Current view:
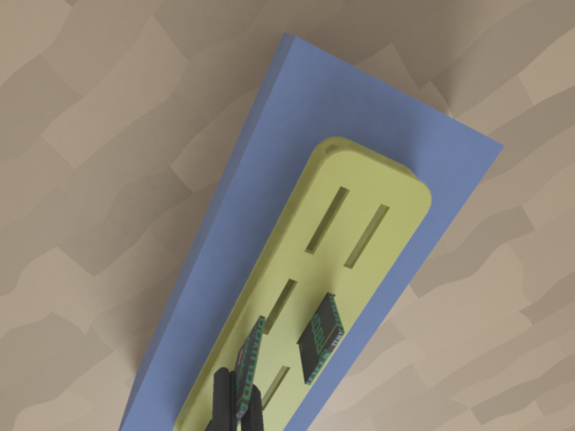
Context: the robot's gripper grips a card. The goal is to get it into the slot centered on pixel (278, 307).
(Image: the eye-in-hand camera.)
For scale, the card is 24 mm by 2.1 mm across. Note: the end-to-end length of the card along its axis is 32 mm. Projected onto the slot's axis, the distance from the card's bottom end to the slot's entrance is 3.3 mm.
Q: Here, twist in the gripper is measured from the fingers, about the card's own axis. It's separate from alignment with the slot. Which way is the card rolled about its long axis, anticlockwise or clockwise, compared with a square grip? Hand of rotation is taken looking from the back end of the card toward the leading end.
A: Anticlockwise
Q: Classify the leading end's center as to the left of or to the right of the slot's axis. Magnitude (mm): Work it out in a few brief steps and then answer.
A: Leading end at (251, 334), slot at (278, 307)
Gap along the axis ≈ 3.3 mm
Pushed straight in, it lands at (251, 328)
Its miss has a component of 27.7 px to the left
Scale that way ≈ 2.81 px/mm
Offset = 27.7 / 2.81 = 9.9 mm
Answer: 9.9 mm left
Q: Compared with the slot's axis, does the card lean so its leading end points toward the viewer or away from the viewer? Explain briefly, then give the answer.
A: Leading end at (251, 334)
20 mm back along its center line: (239, 387)
If it were straight, that would be at (252, 379)
The difference has a component of 9.0 px away from the viewer
At about 2.33 px/mm, that's 9.0 / 2.33 = 3.9 mm
Its back end leans asin(3.9 / 20) = 11° that way, so its leading end points toward the viewer
Answer: Toward
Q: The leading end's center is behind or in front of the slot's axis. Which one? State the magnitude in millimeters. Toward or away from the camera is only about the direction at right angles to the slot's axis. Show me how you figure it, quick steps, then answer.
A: Leading end at (251, 334), slot at (278, 307)
Gap along the axis ≈ 3.3 mm
Pushed straight in, it lands at (251, 328)
Its miss has a component of 18.8 px away from the viewer
Scale that way ≈ 2.22 px/mm
Offset = 18.8 / 2.22 = 8.5 mm
Answer: 8.5 mm behind
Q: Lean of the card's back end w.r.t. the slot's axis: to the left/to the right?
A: Left
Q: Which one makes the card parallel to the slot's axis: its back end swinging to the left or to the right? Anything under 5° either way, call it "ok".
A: Right
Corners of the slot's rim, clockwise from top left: (289, 278), (298, 281), (267, 335), (259, 332)
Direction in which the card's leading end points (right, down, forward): [0.12, -0.60, 0.79]
